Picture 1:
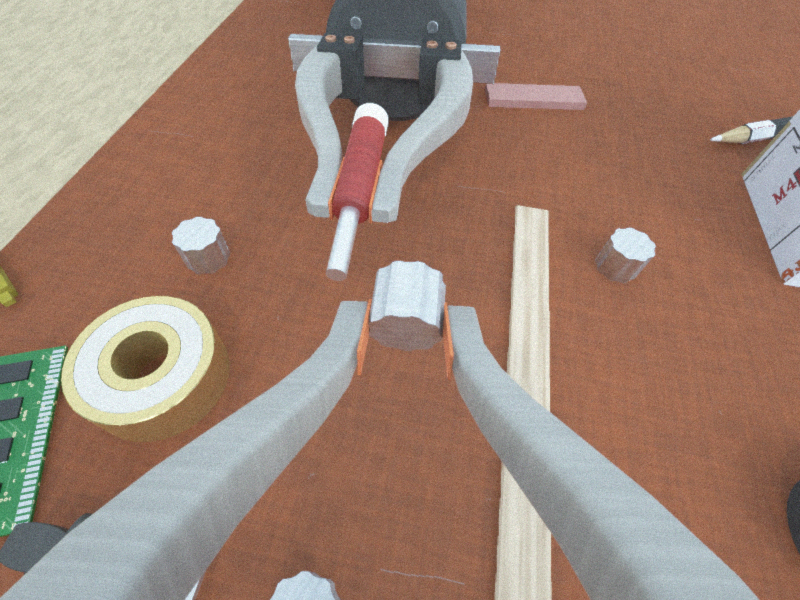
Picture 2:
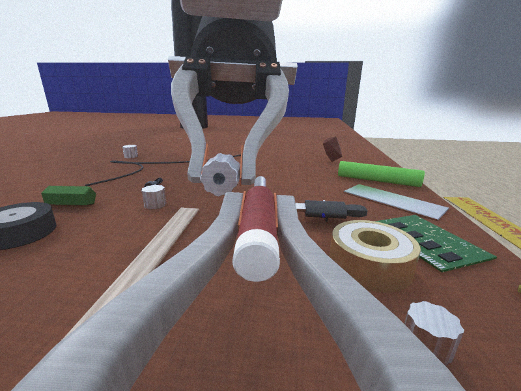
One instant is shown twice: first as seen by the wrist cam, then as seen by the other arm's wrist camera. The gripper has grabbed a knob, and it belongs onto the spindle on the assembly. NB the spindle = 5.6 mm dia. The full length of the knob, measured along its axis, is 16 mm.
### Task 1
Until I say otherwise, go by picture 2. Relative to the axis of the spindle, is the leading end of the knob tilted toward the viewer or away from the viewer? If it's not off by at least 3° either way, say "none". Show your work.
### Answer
Leading end at [219, 178]
10 mm back along its center line: [222, 173]
If it were straight, that would be at [222, 173]
The difference has a component of 0.0 px away from the viewer
At about 1.87 px/mm, that's 0.0 / 1.87 = 0.0 mm
Its back end leans asin(0.0 / 10) = 0° that way
Answer: none
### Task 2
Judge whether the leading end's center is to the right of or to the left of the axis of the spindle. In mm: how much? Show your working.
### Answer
Leading end at [219, 178], spindle at [260, 181]
Gap along the axis ≈ 0.1 mm
Pushed straight on, it lands at [218, 178]
Its miss has a component of 40.7 px to the left
Scale that way ≈ 2.1 px/mm
Offset = 40.7 / 2.1 = 19.4 mm
Answer: 19.4 mm left
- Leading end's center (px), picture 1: [410, 281]
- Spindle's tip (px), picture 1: [336, 274]
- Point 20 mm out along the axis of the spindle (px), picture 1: [320, 341]
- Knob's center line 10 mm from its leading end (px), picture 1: [406, 314]
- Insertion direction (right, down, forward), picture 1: [0.11, -0.84, 0.52]
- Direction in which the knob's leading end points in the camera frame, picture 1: [0.11, -0.84, 0.52]
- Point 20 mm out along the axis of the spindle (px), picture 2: [261, 171]
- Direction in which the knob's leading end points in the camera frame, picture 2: [-0.03, 0.35, -0.94]
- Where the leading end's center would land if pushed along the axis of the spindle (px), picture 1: [410, 280]
